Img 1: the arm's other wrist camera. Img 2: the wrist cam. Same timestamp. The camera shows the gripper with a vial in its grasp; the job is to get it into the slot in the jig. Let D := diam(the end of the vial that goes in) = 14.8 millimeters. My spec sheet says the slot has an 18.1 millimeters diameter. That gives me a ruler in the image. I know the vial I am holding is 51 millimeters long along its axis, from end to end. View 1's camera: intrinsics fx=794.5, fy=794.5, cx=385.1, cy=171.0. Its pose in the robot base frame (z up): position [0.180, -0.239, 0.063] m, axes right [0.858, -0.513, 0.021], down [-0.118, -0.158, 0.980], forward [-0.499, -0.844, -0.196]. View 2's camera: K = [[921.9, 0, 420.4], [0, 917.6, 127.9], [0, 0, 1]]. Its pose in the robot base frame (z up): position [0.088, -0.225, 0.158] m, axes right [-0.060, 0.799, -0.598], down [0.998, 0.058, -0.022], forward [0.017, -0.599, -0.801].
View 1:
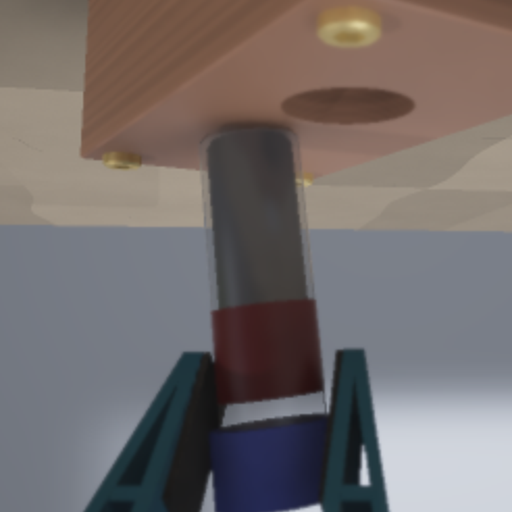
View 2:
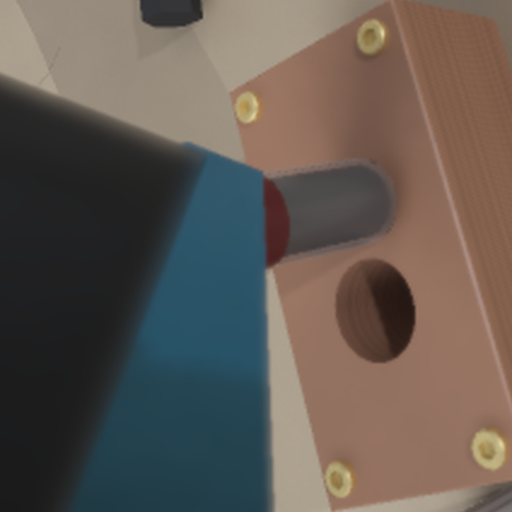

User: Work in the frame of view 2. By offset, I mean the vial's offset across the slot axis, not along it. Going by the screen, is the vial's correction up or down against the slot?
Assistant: The correction is down on the screen.
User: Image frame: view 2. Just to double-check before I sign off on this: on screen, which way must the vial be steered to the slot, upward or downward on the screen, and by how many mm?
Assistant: Downward, 19 mm
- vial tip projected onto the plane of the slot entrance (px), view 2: (371, 199)
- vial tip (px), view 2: (368, 199)
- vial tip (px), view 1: (248, 136)
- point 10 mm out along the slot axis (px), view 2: (335, 318)
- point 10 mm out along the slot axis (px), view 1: (349, 180)
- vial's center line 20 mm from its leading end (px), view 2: (282, 216)
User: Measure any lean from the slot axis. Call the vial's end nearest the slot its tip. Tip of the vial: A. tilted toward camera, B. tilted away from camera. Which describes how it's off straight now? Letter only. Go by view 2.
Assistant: A
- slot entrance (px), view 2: (373, 310)
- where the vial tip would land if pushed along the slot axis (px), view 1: (248, 130)
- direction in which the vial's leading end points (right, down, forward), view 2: [0.63, -0.07, 0.77]
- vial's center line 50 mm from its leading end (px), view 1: (280, 490)
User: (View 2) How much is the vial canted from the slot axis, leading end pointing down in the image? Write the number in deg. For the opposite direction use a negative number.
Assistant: -5
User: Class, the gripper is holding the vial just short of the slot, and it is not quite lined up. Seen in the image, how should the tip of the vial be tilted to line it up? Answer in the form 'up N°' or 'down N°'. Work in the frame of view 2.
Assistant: down 5°
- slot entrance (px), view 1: (348, 107)
